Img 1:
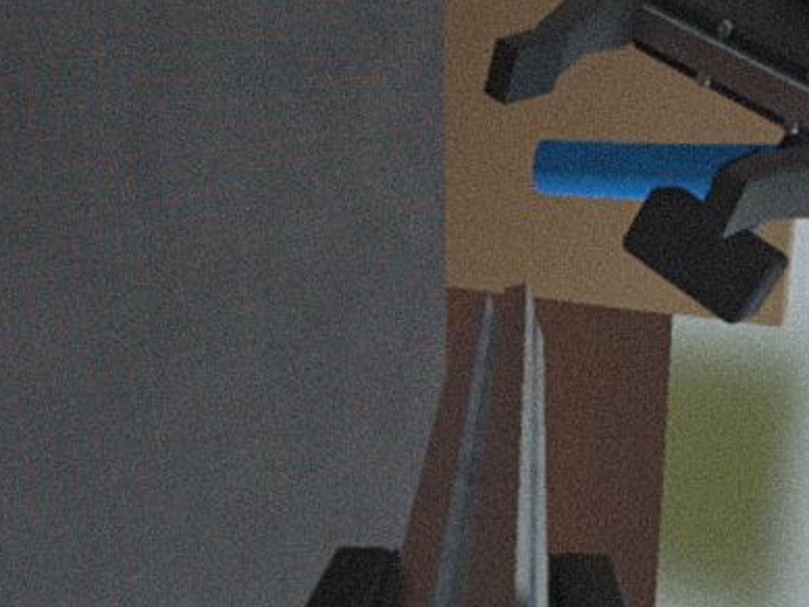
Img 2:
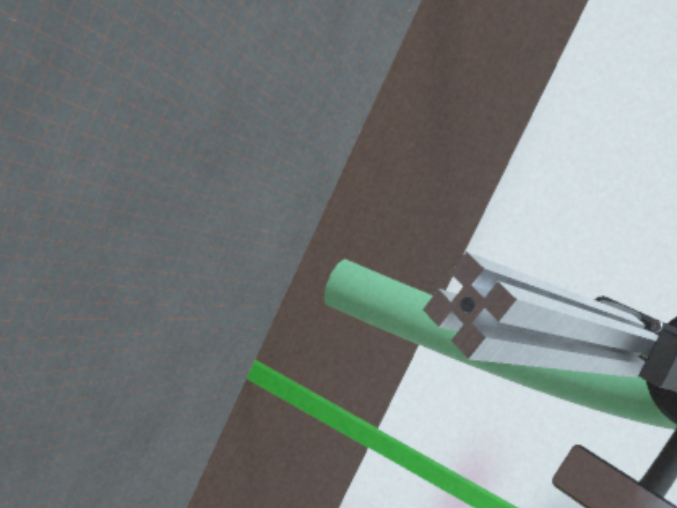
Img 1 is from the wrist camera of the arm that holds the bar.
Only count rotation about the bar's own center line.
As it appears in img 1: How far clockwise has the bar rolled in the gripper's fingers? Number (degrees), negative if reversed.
-16
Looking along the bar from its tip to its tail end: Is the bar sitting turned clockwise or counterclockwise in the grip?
Clockwise
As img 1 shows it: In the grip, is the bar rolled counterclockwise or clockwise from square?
Counterclockwise
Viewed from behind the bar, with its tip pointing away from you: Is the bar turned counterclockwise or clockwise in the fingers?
Counterclockwise
